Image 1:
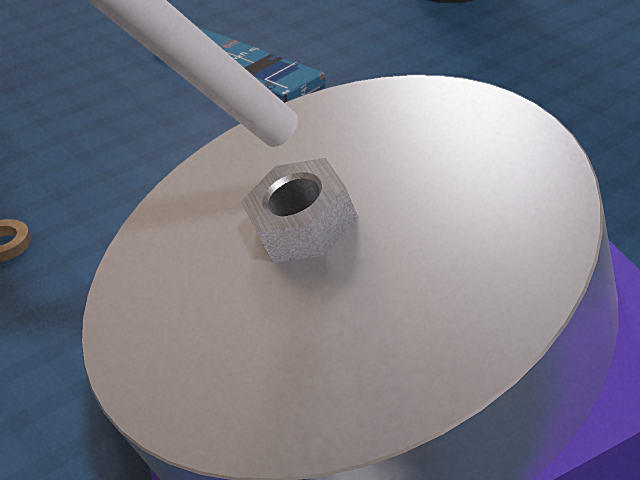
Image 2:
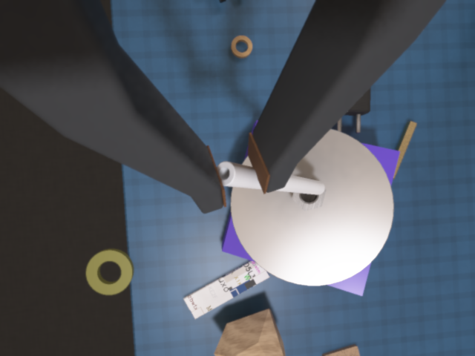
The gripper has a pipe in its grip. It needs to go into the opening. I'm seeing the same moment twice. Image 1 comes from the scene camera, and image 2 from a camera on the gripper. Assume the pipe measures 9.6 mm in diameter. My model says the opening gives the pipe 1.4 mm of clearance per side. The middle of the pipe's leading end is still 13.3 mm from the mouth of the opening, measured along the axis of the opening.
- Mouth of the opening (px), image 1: (291, 193)
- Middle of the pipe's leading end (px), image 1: (281, 128)
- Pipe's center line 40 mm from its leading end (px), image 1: (152, 20)
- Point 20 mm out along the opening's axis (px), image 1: (259, 126)
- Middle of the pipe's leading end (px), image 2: (318, 187)
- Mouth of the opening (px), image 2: (308, 194)
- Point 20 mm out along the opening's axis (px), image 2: (309, 194)
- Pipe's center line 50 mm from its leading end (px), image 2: (289, 183)
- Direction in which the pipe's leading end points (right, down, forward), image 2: [0.54, 0.08, 0.84]
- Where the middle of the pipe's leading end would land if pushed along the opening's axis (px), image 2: (316, 188)
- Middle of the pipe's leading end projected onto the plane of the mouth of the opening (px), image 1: (300, 172)

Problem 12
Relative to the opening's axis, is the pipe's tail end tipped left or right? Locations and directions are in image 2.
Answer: Left

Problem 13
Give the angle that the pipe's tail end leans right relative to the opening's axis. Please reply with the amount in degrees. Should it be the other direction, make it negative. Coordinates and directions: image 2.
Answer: -21

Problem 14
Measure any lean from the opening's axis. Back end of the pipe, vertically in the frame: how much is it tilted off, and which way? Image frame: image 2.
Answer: 2°, up

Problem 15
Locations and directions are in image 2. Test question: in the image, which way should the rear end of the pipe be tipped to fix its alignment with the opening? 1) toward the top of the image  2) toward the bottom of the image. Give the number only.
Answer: 2

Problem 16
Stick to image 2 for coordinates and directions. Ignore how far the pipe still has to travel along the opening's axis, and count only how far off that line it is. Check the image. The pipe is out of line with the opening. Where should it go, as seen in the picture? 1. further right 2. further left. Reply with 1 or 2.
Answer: 2

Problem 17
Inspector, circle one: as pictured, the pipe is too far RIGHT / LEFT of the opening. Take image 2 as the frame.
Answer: Right

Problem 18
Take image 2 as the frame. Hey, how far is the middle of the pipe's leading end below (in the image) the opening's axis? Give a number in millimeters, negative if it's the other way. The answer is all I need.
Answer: -4.4

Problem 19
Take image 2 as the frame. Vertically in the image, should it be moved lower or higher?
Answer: Lower

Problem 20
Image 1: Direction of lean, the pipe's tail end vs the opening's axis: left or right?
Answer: Left

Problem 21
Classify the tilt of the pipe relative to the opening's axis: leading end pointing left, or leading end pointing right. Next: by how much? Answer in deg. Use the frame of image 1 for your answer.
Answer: Right, 21°

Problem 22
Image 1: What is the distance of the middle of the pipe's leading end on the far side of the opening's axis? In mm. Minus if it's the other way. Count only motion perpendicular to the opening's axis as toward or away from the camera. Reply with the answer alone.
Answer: 6.1
